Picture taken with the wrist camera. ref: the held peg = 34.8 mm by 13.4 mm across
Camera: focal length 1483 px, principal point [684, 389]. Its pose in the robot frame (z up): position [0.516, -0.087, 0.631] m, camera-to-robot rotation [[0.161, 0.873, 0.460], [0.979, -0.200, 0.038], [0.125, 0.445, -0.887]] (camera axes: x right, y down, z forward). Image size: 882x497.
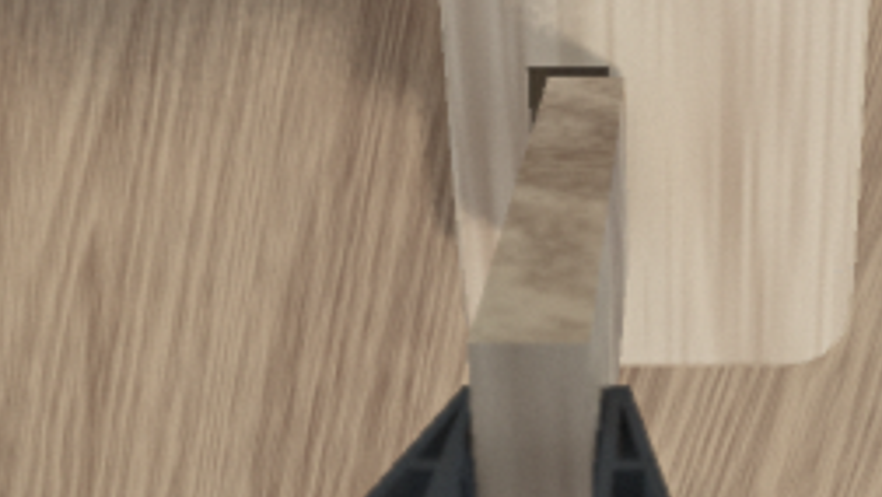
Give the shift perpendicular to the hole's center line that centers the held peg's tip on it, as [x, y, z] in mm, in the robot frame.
[-1.1, -3.3, -0.4]
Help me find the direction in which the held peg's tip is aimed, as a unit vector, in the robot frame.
[0.01, 0.12, -0.99]
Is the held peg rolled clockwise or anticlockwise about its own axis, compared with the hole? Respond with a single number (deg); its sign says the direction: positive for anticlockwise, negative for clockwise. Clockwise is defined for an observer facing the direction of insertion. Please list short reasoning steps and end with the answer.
Across its tip, its midline runs from [552, 172] to [627, 172]
Matched to the hole, that would run from [552, 172] to [627, 172]
So it's rolled about 0°
=> 0
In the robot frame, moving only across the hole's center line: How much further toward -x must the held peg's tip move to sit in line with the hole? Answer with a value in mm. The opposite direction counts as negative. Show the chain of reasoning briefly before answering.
Move to the right ≈ -3.5 mm, along [0.36, 0.92, 0.12]
Move away from the viewer ≈ 0.1 mm, along [0.93, -0.36, -0.03]
x: -3.5 × 0.36 + 0.1 × 0.93 = -1.2 mm
=> 1.2
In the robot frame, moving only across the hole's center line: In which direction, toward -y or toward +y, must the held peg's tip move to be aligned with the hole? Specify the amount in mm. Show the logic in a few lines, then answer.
Move to the right ≈ -3.5 mm, along [0.36, 0.92, 0.12]
Move away from the viewer ≈ 0.1 mm, along [0.93, -0.36, -0.03]
y: -3.5 × 0.92 + 0.1 × -0.36 = -3.3 mm
=> -y, 3.3 mm
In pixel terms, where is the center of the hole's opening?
[571, 163]
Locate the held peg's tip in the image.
[589, 172]
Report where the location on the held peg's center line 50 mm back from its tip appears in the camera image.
[570, 280]
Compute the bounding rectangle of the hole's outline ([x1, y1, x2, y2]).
[527, 65, 613, 256]
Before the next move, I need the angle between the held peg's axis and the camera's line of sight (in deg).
19°
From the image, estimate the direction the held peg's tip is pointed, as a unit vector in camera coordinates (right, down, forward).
[0.00, -0.45, 0.89]
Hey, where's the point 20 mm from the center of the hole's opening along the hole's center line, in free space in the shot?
[564, 200]
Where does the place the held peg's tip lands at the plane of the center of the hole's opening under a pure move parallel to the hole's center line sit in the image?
[590, 166]
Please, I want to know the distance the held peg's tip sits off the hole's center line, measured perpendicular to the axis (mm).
3.5 mm
